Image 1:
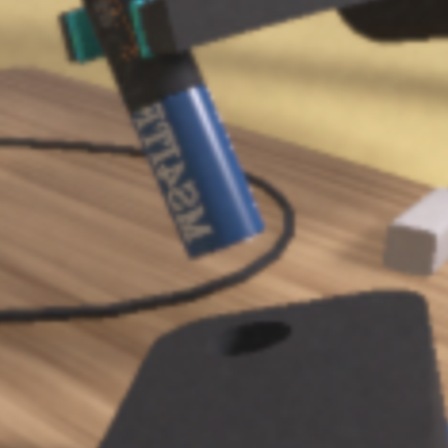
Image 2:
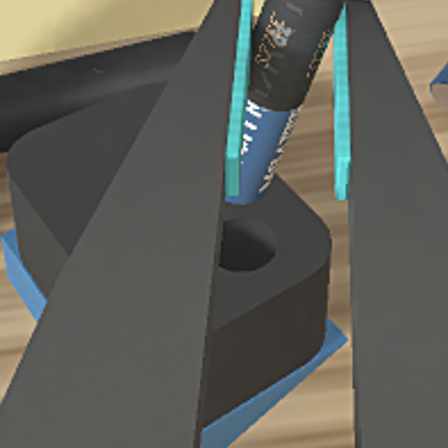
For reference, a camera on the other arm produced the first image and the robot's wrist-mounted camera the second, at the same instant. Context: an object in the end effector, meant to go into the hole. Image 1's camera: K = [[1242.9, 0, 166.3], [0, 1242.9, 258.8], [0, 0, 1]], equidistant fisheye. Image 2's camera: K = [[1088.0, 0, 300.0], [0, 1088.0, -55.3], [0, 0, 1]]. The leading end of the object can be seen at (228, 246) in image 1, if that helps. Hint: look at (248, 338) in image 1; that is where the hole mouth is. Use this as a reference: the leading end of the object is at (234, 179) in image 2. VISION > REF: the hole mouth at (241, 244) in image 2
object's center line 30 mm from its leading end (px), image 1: (136, 27)
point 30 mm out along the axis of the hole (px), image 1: (197, 114)
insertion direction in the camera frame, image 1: [0.23, 0.94, 0.26]
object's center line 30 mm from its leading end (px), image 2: (292, 33)
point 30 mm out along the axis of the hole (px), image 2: (242, 99)
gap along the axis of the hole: 0.0131 m
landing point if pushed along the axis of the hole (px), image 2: (234, 239)
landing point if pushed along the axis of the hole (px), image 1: (249, 342)

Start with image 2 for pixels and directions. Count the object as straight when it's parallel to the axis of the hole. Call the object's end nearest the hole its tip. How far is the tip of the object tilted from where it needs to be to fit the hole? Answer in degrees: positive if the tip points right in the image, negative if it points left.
-15.6°

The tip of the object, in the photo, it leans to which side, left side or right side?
left

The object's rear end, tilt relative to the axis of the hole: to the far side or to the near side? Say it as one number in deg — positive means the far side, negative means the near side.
-1.7

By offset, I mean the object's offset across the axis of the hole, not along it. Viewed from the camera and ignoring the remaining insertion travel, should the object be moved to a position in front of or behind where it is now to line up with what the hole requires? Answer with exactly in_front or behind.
in_front

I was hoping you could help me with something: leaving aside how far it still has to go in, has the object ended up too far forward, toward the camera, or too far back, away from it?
back
